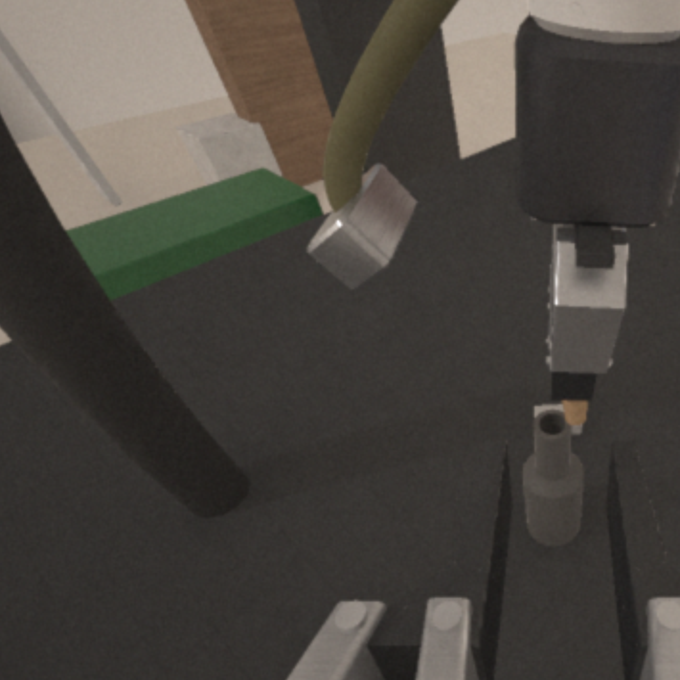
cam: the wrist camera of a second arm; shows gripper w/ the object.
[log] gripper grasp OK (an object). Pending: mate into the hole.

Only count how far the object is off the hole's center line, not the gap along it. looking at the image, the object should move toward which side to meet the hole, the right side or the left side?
the left side

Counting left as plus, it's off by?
-14.5 mm

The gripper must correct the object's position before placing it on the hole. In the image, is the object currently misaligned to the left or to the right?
To the right

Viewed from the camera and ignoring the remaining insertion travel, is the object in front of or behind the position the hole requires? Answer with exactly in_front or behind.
behind
